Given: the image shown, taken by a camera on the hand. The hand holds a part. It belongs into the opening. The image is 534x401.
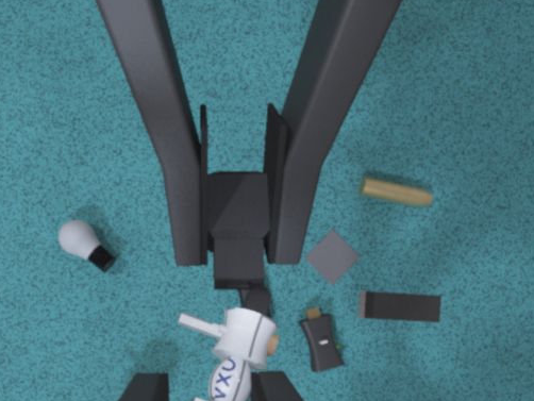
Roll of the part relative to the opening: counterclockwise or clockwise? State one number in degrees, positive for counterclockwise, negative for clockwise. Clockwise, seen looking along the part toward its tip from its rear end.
-7.0
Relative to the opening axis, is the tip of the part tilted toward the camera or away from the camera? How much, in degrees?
Away, 9.9°
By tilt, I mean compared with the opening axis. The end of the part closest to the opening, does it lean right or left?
It leans right.
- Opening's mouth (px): [238, 284]
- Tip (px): [261, 288]
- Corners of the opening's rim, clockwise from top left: [226, 281], [252, 281], [249, 287], [224, 287]
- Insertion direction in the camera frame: [-0.01, -0.97, 0.23]
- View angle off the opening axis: 76.1°
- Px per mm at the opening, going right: 4.1
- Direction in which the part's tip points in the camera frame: [0.32, -0.89, 0.33]
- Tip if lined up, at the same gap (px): [238, 287]
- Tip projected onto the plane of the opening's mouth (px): [261, 285]
